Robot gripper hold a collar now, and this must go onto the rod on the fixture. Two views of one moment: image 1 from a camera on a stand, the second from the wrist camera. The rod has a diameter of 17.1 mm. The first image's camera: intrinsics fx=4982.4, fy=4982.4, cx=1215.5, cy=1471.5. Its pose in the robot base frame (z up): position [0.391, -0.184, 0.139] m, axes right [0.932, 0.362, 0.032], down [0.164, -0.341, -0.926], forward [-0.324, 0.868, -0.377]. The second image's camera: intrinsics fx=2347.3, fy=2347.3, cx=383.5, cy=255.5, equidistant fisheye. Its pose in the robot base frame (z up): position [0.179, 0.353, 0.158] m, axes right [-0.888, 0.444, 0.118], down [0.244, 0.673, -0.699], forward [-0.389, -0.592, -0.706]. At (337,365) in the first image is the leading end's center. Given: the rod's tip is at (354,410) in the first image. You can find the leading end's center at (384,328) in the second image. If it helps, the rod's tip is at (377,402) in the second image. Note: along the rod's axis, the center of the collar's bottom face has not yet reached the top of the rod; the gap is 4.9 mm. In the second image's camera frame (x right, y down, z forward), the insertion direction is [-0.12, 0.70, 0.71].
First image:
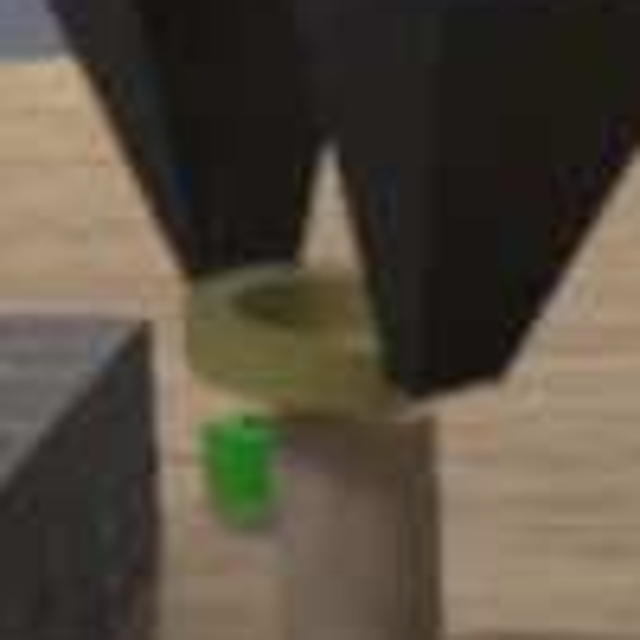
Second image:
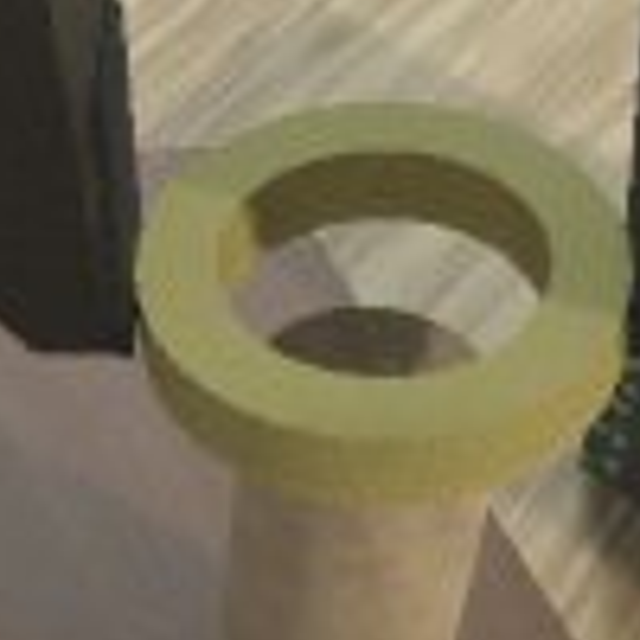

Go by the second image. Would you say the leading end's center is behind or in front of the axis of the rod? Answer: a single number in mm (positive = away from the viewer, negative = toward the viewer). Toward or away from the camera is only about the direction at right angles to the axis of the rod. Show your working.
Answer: The second image: leading end at (384,328), rod at (377,402)
The first image: leading end at (337,365), rod at (354,410)
Let g be the gap along the axis, d the offset away from the second image's camera, and s the offset to the right in the second image
s ≈ -0.4 mm
In the second image it looks 4.7 mm out along the axis: 0.66 g + 0.75 d = 4.7
In the first image it looks 4.6 mm out along the axis: 0.98 g - 0.08 d + 0.16 s = 4.6
Solving: g = 4.9 mm, d = 1.9 mm
Answer: +1.9
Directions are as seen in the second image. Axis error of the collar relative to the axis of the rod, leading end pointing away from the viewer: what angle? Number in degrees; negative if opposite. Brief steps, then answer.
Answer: If it were straight, the collar would be seen about 43° from end-on
It's seen about 46° from end-on
Its tail end leans 46 - 43 = 3° away from the viewer, so its leading end points toward the viewer
Answer: -3
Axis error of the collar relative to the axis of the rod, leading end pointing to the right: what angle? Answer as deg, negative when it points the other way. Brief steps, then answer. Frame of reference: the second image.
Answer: Leading end at (384,328)
10 mm back along its center line: (384,211)
If it were straight, that would be at (403,217)
The difference has a component of 20.2 px to the left
At about 16.43 px/mm, that's 20.2 / 16.43 = 1.2 mm
Its tail end leans asin(1.2 / 10) = 7° that way, so its leading end points to the right
Answer: +7
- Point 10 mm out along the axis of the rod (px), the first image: (351,312)
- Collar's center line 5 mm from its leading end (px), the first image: (336,317)
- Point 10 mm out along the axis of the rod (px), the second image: (395,296)
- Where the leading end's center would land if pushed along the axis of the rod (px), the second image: (375,378)
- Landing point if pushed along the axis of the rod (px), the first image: (338,412)
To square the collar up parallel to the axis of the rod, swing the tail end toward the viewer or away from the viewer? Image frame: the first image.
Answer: Away
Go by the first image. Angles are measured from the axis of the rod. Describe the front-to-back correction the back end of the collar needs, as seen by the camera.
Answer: Leaning away from the camera
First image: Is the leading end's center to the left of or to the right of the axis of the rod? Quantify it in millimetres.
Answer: Left, 1.6 mm
